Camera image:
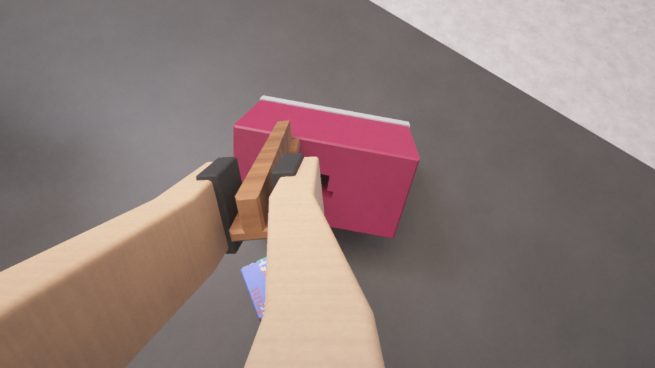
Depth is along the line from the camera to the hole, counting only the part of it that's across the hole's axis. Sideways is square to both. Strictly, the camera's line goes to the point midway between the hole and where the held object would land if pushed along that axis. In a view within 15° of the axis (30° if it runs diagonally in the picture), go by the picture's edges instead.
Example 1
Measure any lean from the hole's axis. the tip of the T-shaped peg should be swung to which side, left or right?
right

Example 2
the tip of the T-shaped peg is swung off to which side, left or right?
left

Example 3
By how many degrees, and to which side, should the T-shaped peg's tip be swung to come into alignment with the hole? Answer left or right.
4.4 degrees, right

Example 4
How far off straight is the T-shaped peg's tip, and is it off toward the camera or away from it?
7.8°, away from the camera

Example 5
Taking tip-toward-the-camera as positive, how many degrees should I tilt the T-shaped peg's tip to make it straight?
7.8 degrees

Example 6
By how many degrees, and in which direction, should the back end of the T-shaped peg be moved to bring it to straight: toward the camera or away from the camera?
7.8°, away from the camera

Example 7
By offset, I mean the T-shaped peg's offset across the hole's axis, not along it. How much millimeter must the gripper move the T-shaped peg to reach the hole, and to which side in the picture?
29 mm to the right

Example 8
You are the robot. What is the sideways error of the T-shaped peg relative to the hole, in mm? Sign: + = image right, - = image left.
-29 mm

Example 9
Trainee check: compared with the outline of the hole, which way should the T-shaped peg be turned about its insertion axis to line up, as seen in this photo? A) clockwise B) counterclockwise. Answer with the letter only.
A

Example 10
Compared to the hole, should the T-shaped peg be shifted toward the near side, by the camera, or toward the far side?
Toward the far side, 23 mm.

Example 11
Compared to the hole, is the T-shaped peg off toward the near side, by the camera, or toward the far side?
Toward the near side, 23 mm.
